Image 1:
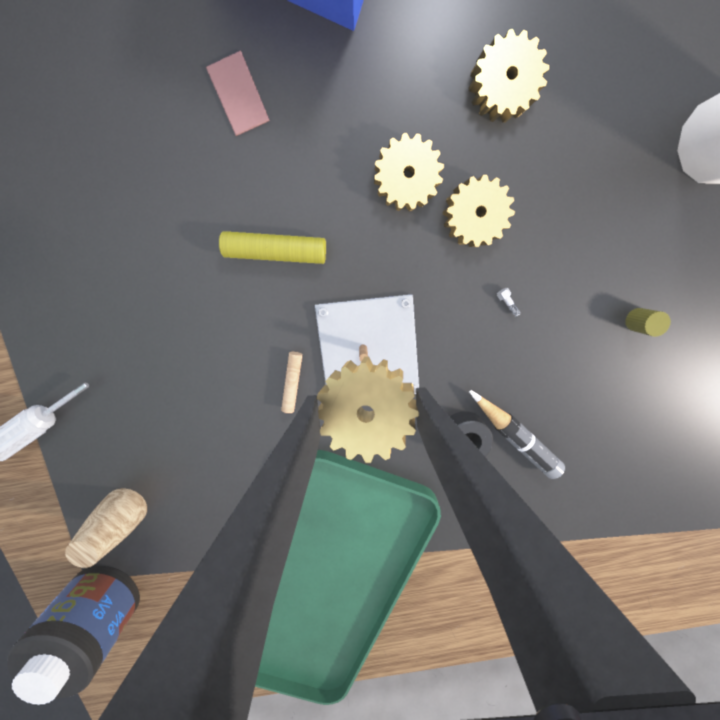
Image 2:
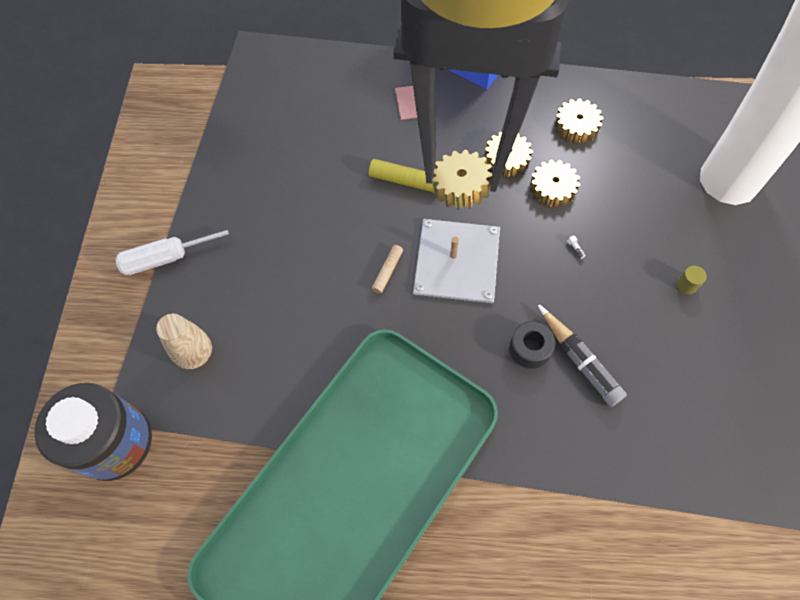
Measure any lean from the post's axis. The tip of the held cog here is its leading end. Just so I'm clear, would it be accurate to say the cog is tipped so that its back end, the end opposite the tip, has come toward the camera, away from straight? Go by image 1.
Yes

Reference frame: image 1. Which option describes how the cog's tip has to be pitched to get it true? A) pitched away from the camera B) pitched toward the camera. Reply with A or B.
B

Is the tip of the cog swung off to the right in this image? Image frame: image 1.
Yes.

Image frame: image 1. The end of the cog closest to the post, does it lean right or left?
It leans right.

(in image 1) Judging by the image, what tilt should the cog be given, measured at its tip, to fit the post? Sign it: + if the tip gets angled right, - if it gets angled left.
-7°
